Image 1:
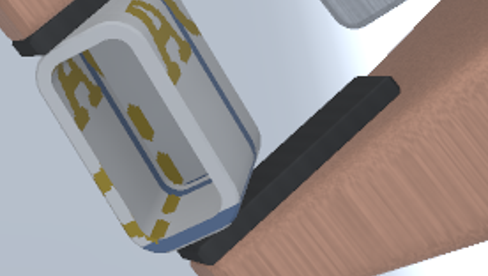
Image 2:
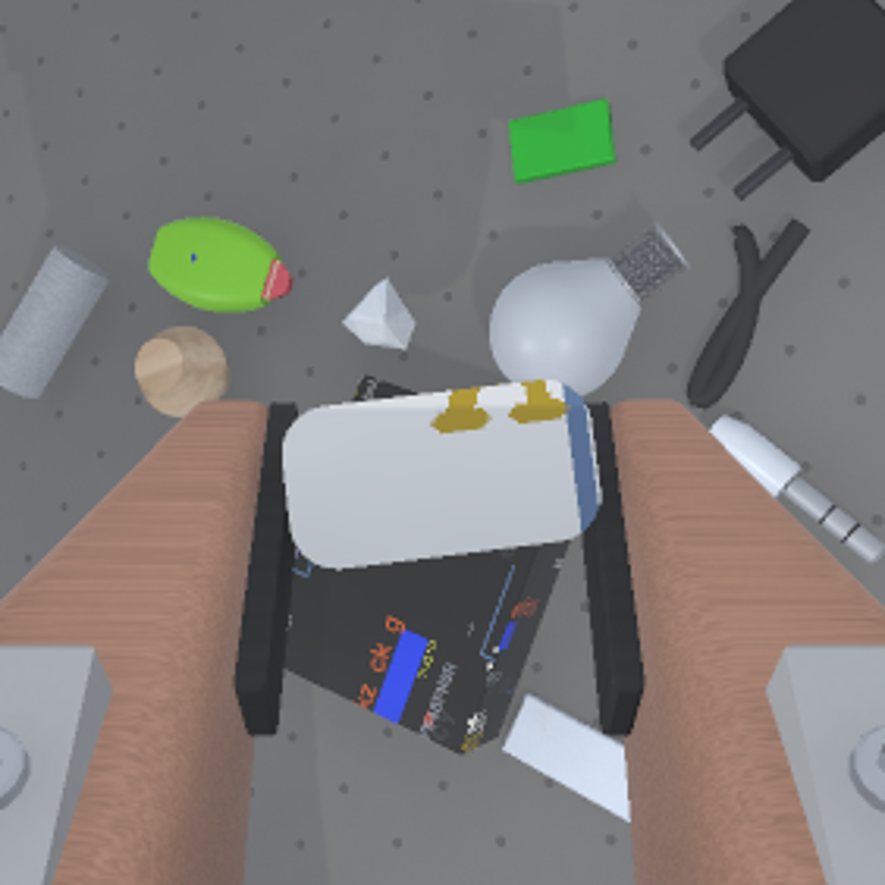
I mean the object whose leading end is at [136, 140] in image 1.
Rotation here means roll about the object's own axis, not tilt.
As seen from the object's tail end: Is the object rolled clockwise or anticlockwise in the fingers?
anticlockwise
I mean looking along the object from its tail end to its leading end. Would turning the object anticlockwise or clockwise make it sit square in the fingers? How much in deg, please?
clockwise, 7 degrees
